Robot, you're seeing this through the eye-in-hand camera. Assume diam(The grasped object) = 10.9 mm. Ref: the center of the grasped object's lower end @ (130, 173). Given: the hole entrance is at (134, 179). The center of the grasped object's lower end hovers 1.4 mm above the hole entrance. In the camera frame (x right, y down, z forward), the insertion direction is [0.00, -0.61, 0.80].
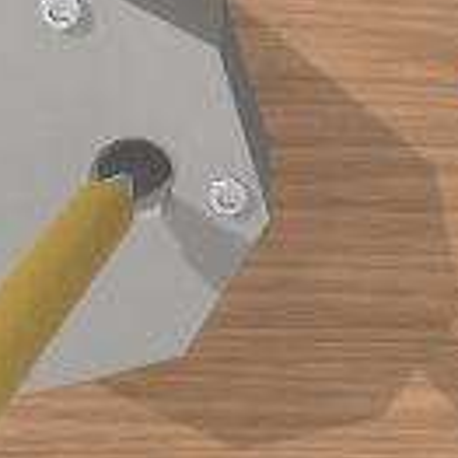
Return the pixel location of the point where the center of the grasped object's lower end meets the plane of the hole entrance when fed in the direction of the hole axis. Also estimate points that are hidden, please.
(131, 170)
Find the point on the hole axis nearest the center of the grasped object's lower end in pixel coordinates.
(134, 183)
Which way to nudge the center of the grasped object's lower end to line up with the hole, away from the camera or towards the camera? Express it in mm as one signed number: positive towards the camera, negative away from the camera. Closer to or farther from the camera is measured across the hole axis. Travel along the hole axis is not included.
-1.6
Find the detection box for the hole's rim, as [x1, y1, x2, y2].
[96, 143, 173, 214]
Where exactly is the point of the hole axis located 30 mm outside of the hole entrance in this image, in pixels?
(118, 257)
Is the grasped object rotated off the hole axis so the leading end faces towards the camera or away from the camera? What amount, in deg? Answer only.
4 degrees towards
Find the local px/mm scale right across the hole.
5.8
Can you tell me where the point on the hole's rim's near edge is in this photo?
(142, 144)
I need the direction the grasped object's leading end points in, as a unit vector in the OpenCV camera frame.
[0.22, -0.60, 0.77]
